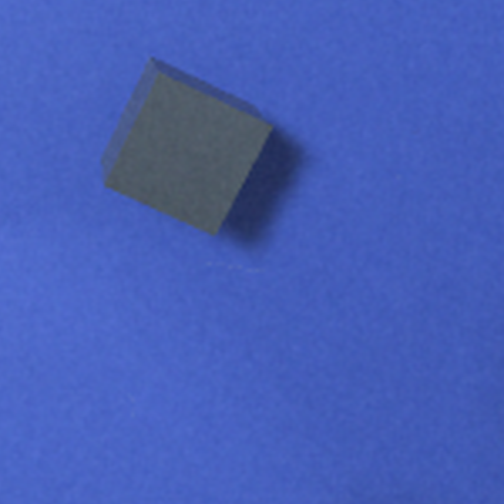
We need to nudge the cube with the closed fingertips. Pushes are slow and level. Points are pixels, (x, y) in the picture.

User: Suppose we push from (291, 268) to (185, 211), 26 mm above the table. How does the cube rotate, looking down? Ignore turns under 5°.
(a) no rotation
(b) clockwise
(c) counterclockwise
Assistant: b
